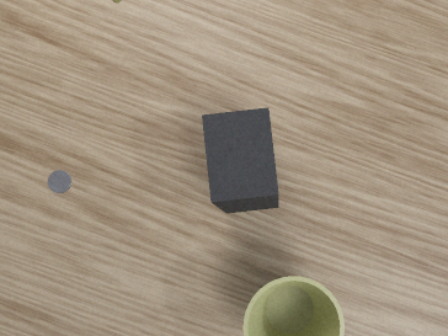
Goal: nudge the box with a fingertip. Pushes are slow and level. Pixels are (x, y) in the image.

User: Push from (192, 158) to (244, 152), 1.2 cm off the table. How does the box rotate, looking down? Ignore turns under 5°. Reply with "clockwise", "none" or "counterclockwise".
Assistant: clockwise
